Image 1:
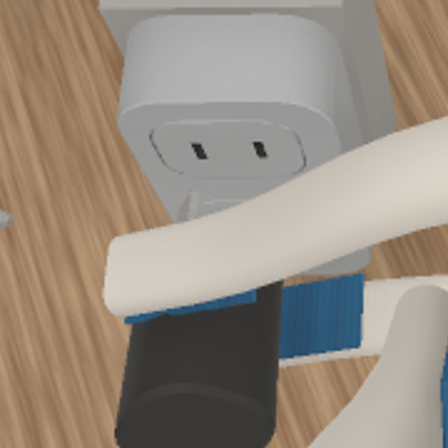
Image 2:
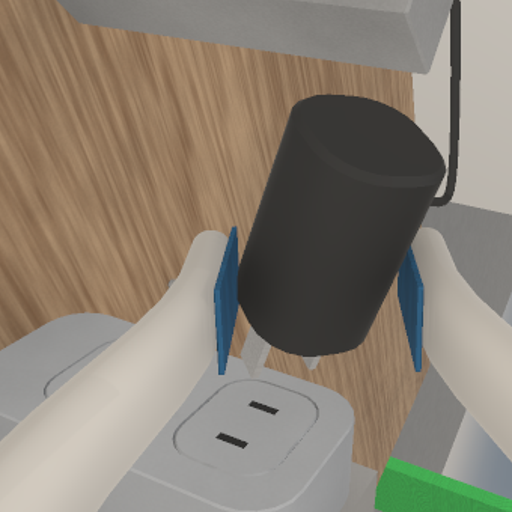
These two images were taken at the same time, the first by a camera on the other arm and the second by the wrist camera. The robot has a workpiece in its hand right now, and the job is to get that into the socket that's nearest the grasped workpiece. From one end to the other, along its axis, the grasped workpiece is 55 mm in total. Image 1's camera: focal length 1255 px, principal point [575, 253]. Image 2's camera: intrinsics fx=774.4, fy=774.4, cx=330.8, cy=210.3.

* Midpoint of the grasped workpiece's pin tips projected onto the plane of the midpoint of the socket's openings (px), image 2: [275, 436]
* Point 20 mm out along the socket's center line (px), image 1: [222, 236]
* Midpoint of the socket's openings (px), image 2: [248, 423]
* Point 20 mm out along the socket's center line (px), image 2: [249, 342]

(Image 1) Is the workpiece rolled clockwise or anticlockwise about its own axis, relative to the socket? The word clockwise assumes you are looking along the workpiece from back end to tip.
Clockwise

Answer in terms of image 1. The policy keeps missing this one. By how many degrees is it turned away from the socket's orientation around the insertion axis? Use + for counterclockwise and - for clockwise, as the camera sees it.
-35°

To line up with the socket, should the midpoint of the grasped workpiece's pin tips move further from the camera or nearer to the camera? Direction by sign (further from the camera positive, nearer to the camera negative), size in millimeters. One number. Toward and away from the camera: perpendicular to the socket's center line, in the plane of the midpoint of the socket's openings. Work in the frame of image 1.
7.1

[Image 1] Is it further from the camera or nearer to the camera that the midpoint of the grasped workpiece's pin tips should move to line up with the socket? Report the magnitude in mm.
Further, 7.1 mm
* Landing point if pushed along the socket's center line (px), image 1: [226, 133]

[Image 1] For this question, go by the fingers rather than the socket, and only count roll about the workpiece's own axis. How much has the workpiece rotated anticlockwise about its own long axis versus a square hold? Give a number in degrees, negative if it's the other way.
25
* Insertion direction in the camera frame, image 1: [-0.03, -0.91, 0.42]
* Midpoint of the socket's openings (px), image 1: [229, 150]
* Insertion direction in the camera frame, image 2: [-0.05, 0.93, 0.37]

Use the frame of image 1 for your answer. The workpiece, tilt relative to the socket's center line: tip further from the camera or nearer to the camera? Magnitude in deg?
Further, 20°
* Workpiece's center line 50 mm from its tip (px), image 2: [360, 159]
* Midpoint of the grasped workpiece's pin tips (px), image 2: [277, 363]
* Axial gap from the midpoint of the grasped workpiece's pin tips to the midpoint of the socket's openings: 17.9 mm
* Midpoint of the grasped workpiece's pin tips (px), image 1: [219, 211]
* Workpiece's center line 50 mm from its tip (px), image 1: [197, 413]

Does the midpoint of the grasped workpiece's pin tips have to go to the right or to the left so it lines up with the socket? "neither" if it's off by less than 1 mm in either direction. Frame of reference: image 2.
Left

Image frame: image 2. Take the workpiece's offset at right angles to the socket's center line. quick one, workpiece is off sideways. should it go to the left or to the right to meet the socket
to the left
